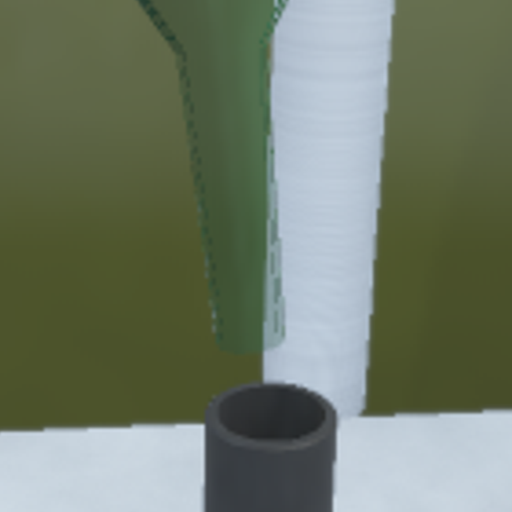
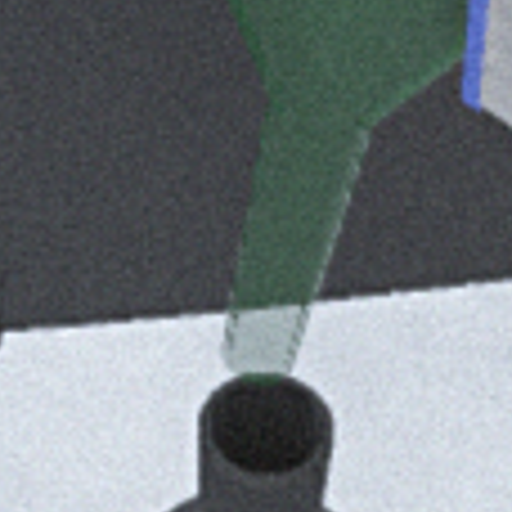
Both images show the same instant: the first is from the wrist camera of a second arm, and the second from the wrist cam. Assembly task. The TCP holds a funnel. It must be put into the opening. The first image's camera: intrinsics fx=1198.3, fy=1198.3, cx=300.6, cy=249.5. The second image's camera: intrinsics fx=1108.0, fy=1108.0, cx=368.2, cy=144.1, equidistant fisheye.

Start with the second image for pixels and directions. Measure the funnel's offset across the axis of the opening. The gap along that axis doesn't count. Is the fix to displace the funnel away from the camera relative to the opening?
No

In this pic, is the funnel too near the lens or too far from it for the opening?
Too far

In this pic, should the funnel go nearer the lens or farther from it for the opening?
Nearer

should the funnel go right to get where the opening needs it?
yes

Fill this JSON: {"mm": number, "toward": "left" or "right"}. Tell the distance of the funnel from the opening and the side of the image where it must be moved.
{"mm": 1.8, "toward": "right"}

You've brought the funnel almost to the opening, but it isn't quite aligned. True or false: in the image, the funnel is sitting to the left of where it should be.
True

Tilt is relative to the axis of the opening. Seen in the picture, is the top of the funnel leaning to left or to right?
right

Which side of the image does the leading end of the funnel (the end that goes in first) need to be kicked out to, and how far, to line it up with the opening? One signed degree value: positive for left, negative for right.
-7°

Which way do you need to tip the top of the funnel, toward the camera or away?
toward
